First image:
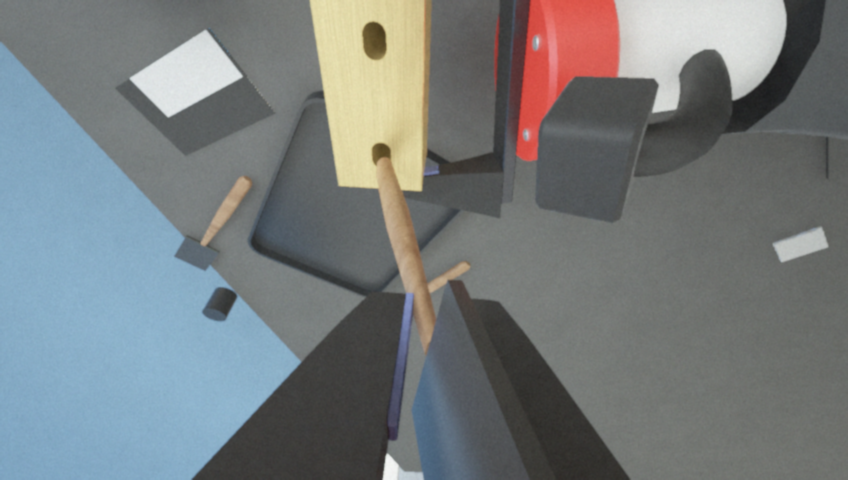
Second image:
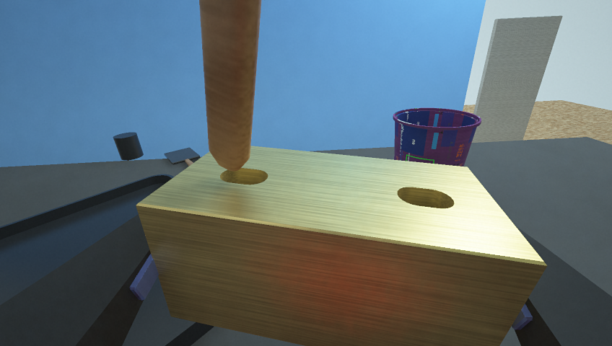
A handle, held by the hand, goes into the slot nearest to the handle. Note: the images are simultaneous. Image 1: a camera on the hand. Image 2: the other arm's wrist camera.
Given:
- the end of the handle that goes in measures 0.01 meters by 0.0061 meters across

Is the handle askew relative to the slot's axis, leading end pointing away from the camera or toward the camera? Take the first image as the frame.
Away
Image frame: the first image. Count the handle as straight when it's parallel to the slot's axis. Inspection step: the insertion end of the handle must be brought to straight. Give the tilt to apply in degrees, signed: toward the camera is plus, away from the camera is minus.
17°
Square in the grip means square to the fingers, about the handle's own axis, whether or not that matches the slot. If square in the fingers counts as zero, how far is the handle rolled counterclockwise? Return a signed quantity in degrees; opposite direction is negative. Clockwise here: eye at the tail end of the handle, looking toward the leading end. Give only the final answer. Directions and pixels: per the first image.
-9
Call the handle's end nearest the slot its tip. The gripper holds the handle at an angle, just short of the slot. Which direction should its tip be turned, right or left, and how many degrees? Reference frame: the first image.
Right, 9 degrees
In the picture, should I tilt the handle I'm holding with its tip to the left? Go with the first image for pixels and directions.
No
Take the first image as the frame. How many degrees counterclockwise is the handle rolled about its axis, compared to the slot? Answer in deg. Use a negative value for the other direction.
-11
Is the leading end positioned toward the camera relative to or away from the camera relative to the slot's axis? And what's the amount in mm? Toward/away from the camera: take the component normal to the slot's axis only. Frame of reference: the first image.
3 mm away
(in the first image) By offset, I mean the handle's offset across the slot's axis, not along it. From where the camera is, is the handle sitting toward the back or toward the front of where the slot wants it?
back
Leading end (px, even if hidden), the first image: (383, 166)
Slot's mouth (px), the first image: (381, 155)
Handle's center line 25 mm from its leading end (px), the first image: (389, 188)
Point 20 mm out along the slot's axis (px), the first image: (373, 182)
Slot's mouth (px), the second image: (244, 175)
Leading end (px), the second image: (229, 164)
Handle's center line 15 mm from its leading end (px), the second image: (229, 111)
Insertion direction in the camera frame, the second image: [-0.03, 0.89, 0.45]
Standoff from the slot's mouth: 3 mm
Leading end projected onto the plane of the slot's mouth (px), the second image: (230, 176)
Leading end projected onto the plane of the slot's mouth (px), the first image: (384, 162)
